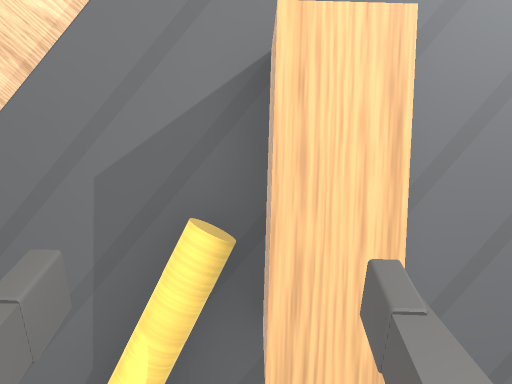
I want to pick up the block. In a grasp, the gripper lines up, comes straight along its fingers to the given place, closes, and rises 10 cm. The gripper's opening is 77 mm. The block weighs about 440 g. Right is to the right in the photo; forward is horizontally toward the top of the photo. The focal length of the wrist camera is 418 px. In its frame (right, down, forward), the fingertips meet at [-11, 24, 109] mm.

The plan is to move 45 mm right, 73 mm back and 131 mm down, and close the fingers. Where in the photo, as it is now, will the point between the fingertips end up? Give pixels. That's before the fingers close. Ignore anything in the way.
[315, 344]

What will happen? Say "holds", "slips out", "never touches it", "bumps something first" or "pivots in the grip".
pivots in the grip

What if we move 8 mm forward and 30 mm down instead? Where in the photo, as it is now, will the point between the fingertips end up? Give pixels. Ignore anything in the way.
[224, 236]

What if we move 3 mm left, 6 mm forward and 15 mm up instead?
[193, 274]

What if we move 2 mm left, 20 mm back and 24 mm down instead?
[216, 325]

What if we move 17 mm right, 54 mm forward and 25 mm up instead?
[287, 46]

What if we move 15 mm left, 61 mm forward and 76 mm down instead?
[197, 96]

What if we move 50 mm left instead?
[24, 283]

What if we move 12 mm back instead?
[215, 330]

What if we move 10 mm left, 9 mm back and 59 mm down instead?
[205, 266]
